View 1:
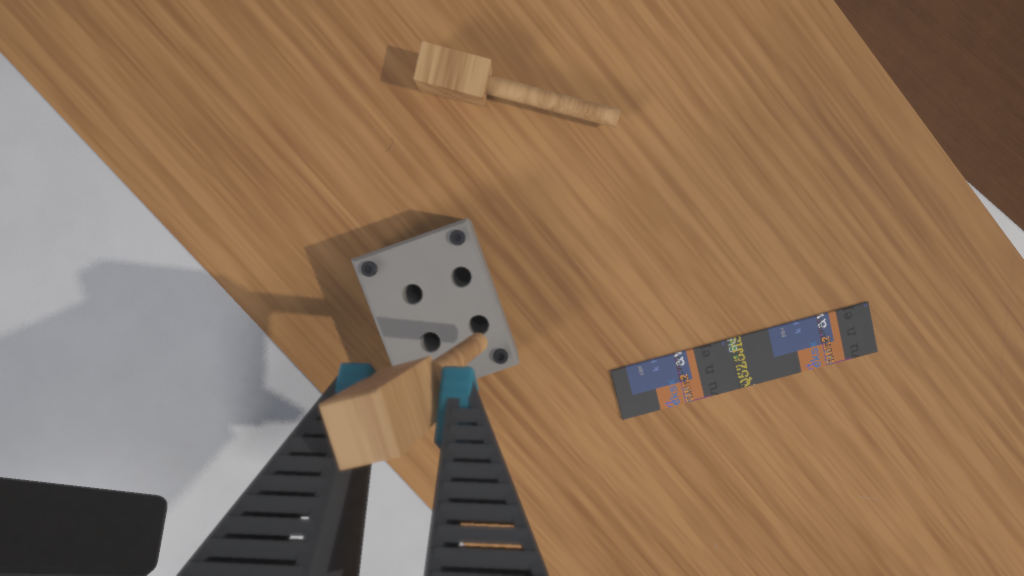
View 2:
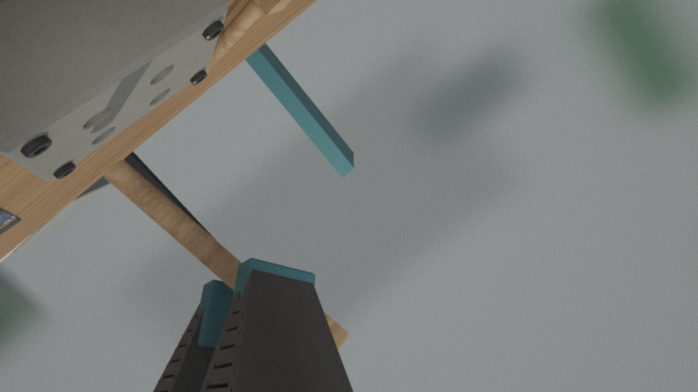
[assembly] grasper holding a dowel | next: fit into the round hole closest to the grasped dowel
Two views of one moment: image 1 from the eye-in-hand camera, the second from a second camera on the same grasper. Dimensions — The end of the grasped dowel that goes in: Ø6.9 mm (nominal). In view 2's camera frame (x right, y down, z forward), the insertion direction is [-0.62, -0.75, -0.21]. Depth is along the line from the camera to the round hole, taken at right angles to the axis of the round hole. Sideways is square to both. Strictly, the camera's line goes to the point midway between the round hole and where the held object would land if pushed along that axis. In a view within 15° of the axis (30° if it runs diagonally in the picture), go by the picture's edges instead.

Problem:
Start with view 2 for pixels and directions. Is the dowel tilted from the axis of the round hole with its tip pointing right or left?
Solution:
Left
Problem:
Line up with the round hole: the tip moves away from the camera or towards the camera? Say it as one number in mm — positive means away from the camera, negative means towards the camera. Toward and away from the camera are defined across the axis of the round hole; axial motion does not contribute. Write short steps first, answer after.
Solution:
Tip at (114,169), round hole at (104,135)
Gap along the axis ≈ 8.9 mm
Pushed straight in, it lands at (90,144)
Its miss has a component of 1.3 px towards the camera
Scale that way ≈ 0.85 px/mm
Offset = 1.3 / 0.85 = 1.5 mm
So: +1.5
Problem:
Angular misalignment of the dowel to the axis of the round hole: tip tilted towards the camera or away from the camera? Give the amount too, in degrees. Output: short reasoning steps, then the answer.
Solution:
If it were straight, the dowel would be seen about 82° from end-on
It's seen about 68° from end-on
Its rear end leans 82 - 68 = 14° towards the camera, so its tip points away from the camera
So: Away, 14°
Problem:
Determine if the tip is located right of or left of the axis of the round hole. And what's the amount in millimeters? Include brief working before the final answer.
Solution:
Tip at (114,169), round hole at (104,135)
Gap along the axis ≈ 8.9 mm
Pushed straight in, it lands at (90,144)
Its miss has a component of 16.5 px left
Scale that way ≈ 3.91 px/mm
Offset = 16.5 / 3.91 = 4.2 mm
So: Left, 4.2 mm
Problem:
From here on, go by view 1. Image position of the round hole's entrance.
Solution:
(478,325)
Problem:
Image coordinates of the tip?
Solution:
(478,342)
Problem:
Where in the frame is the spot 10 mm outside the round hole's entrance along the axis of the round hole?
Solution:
(477,330)
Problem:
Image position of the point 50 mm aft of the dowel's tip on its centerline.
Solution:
(417,387)
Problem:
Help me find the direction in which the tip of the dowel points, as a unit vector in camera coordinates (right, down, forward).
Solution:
[0.23, -0.11, 0.97]
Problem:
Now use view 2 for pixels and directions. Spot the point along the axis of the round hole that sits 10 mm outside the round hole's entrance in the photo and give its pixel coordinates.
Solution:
(131,163)
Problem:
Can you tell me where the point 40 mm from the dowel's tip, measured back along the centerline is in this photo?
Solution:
(225,265)
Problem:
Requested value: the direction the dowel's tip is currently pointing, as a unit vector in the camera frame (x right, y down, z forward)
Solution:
[-0.75, -0.66, -0.01]
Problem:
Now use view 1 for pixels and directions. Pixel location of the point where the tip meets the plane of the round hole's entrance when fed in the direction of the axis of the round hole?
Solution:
(479,337)
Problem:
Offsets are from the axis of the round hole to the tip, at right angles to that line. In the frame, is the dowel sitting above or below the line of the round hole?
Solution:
Below
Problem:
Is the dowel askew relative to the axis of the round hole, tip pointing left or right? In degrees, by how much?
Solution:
Right, 15°
